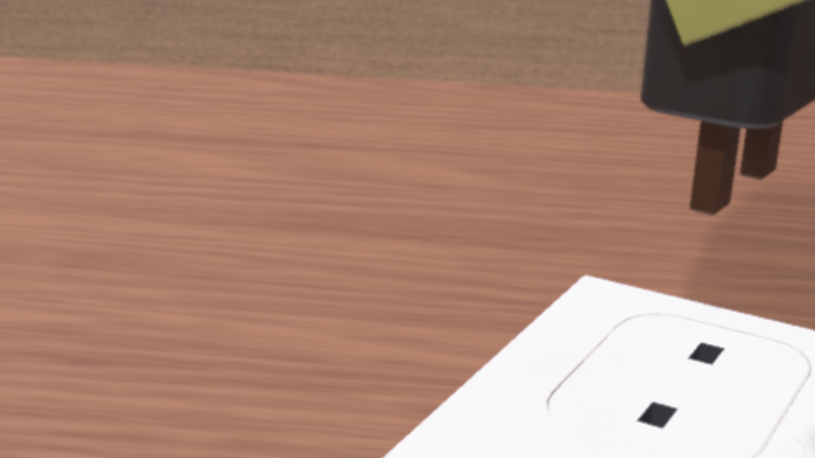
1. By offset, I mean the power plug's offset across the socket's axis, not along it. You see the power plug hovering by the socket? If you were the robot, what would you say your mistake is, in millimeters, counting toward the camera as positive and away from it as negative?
-6 mm
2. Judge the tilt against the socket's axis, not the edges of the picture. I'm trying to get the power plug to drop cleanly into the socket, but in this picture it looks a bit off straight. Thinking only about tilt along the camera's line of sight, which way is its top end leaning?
Away from the camera
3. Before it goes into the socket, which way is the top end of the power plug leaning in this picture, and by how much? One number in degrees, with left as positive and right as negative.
-2°
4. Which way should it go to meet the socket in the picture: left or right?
Left
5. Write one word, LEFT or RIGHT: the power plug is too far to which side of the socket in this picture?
RIGHT
